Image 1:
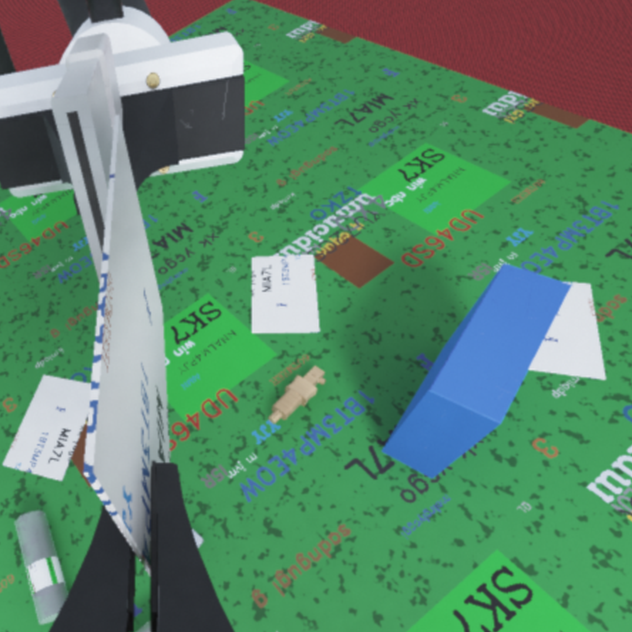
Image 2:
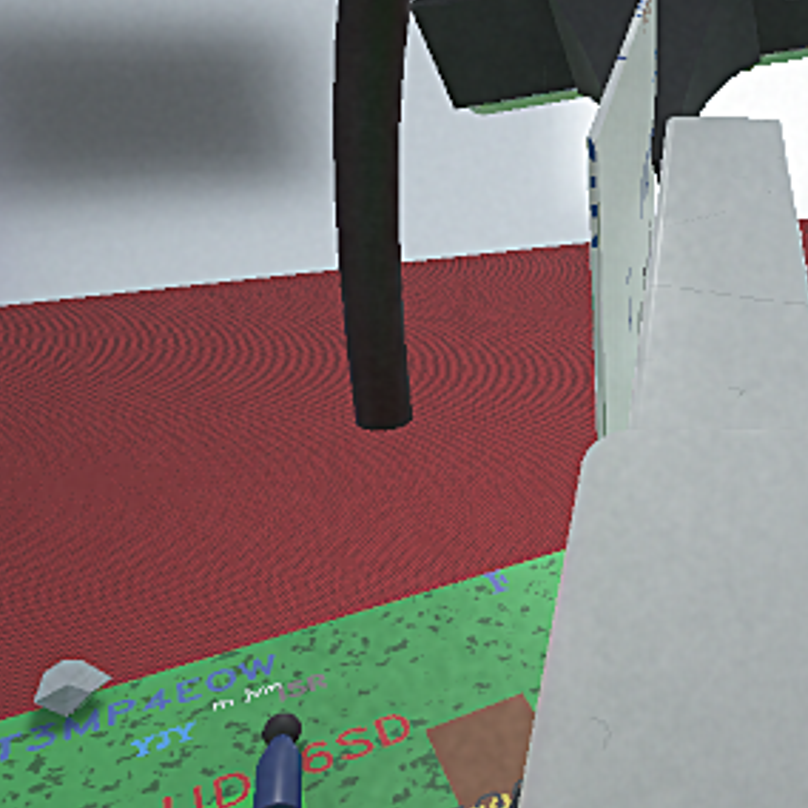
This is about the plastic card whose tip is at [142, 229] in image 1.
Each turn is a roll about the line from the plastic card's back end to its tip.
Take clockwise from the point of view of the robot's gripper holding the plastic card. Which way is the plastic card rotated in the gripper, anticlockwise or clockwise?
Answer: Anticlockwise
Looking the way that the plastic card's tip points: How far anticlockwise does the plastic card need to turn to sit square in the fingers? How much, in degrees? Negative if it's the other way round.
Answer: -12.6
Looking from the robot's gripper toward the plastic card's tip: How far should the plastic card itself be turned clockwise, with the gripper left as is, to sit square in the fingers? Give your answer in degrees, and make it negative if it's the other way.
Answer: 12.6
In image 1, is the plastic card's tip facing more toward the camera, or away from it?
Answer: Away
